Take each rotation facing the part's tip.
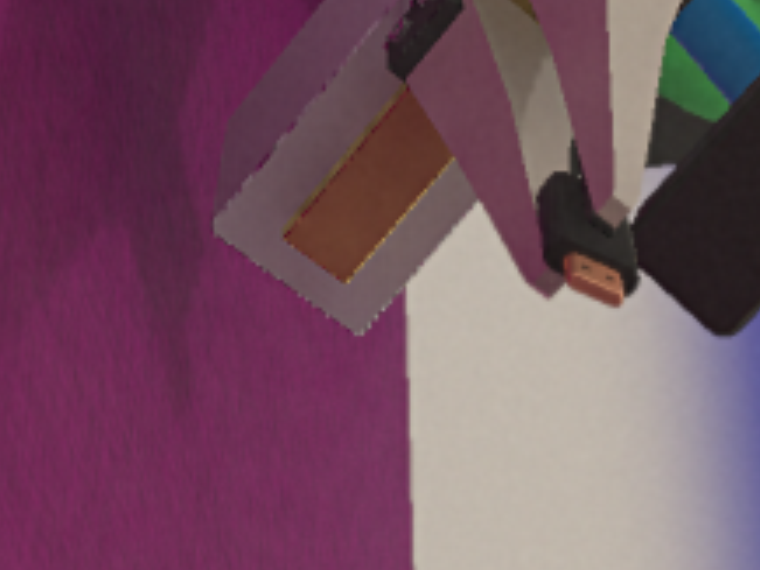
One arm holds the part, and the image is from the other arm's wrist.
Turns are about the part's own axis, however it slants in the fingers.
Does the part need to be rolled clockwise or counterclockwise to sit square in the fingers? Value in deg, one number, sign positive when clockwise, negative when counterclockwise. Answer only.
+14
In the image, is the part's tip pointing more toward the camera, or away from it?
toward
